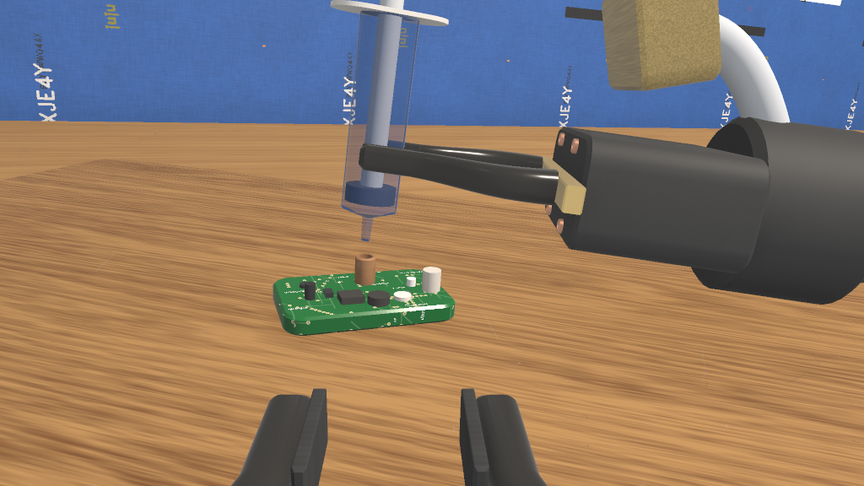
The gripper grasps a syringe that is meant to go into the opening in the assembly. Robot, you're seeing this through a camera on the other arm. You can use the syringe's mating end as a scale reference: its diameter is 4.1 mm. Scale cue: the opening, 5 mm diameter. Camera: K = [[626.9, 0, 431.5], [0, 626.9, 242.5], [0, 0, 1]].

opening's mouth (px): (365, 256)
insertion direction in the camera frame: [-0.06, 0.95, 0.30]
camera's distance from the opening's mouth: 23.3 cm
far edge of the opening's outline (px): (365, 254)
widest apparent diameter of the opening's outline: 13 px
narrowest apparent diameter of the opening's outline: 4 px

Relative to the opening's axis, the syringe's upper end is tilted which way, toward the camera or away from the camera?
away
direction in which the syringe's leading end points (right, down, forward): [-0.13, 0.96, 0.23]
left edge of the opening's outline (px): (358, 256)

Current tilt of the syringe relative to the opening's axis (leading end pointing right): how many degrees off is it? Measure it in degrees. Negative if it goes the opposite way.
-4

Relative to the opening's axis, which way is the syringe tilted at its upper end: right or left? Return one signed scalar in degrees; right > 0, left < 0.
4
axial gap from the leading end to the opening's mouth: 4.1 mm
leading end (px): (365, 240)

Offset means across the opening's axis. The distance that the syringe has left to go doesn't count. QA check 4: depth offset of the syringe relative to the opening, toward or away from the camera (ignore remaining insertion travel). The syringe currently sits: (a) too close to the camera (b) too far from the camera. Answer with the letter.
b

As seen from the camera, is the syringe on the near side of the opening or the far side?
far
